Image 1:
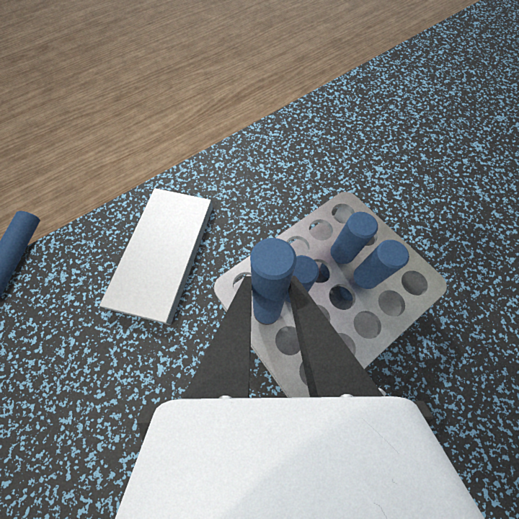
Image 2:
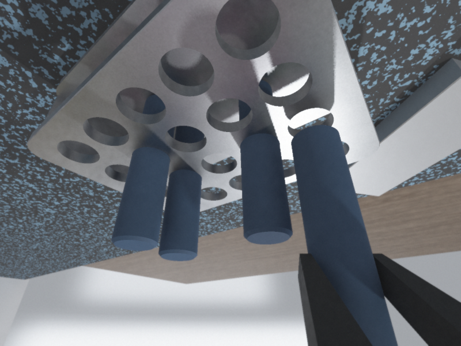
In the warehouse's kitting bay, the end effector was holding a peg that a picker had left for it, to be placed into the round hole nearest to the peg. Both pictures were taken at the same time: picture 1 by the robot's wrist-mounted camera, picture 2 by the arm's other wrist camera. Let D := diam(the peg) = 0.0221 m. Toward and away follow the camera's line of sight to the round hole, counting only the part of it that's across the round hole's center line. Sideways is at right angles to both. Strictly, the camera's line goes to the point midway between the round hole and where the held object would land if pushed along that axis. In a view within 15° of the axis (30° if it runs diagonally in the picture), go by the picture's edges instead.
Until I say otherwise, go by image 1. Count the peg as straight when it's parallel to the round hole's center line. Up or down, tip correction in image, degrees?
Up 3°
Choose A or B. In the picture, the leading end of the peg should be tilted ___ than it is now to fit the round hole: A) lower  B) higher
B
